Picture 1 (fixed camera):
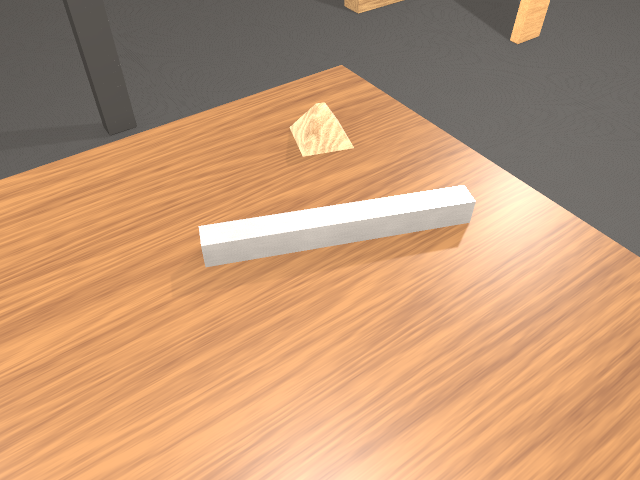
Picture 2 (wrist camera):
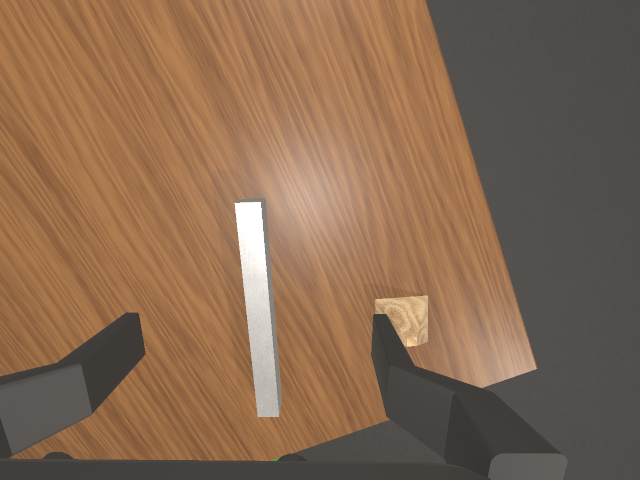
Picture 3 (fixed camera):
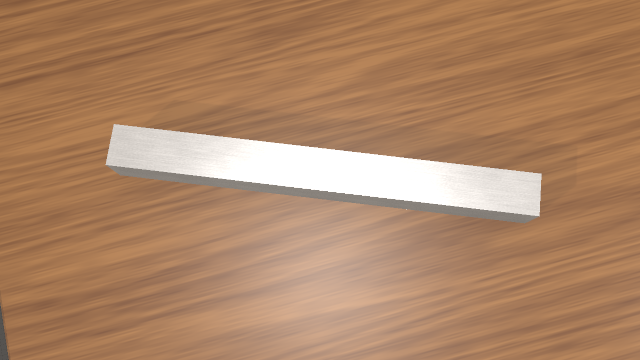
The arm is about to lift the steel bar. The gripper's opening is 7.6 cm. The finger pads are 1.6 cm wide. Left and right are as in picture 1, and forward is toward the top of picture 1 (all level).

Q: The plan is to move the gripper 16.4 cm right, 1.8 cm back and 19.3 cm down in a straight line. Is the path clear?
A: Yes.
